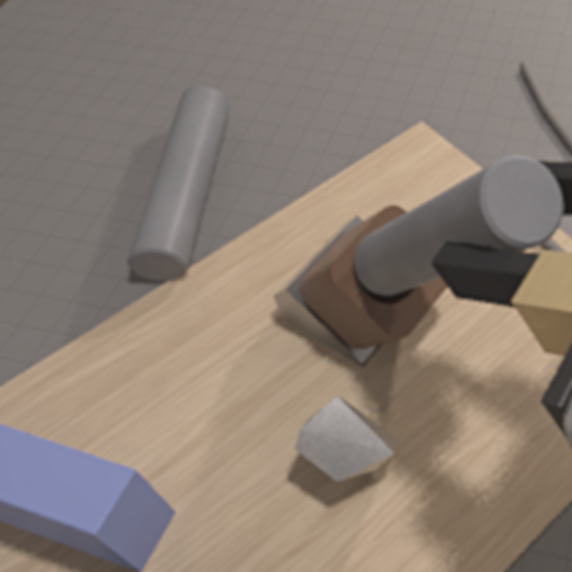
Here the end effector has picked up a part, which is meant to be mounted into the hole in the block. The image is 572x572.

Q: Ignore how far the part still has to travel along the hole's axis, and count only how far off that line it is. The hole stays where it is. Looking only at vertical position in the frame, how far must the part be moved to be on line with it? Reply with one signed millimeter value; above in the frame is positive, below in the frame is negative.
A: -4.2 mm
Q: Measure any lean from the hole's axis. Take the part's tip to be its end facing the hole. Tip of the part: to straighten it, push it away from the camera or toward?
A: Toward
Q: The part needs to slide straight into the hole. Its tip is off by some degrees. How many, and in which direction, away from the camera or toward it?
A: 4 degrees, away from the camera.
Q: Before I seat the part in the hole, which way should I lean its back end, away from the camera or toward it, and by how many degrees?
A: Away from the camera, by 4 degrees.
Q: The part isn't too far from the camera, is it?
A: No, it isn't.
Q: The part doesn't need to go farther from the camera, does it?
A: Yes, it does.
